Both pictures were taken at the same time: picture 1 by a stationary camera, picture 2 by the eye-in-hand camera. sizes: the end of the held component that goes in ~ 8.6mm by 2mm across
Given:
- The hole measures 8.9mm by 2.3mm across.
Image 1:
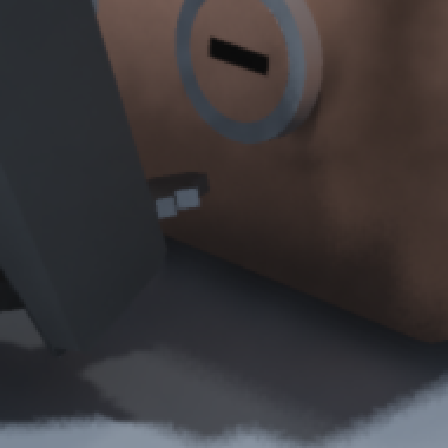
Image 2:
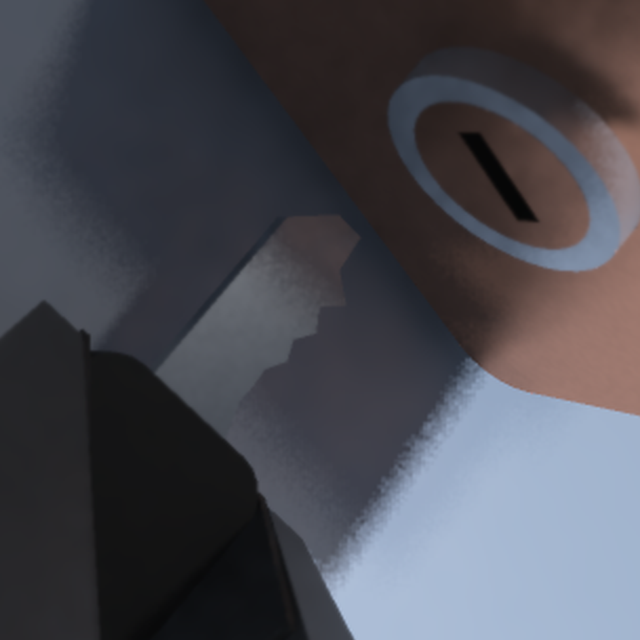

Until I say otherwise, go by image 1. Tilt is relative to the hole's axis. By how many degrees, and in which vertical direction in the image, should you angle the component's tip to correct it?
5.3° down
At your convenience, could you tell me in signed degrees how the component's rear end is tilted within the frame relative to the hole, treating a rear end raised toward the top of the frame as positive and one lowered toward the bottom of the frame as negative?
-5.3°
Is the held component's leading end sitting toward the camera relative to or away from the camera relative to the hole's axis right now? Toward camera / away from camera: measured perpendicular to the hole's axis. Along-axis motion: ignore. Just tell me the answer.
away
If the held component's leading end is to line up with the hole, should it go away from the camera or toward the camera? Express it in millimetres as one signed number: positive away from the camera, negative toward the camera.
-5
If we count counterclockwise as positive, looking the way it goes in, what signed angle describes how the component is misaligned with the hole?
12.1°
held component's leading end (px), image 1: [199, 181]
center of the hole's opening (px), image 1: [238, 56]
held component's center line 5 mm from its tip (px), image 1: [168, 195]
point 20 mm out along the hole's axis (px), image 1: [105, 89]
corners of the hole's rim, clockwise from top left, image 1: [209, 35], [269, 56], [268, 76], [208, 56]
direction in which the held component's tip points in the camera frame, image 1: [0.70, -0.31, 0.65]
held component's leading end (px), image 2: [343, 226]
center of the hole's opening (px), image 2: [499, 177]
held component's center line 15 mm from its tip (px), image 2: [221, 371]
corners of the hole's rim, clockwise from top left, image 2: [457, 131], [480, 131], [540, 222], [517, 220]
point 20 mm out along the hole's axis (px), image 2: [329, 387]
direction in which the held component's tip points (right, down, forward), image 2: [0.64, -0.76, 0.07]
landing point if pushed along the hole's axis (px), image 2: [384, 176]
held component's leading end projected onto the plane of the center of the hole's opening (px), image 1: [233, 172]
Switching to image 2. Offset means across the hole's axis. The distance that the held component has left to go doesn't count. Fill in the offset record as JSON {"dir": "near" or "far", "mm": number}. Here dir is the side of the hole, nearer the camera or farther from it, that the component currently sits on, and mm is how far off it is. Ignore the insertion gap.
{"dir": "far", "mm": 11}
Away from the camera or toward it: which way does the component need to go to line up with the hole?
toward
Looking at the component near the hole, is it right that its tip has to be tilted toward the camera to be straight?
No
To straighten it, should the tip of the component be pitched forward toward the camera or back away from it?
The tip should be pitched back away from the camera.
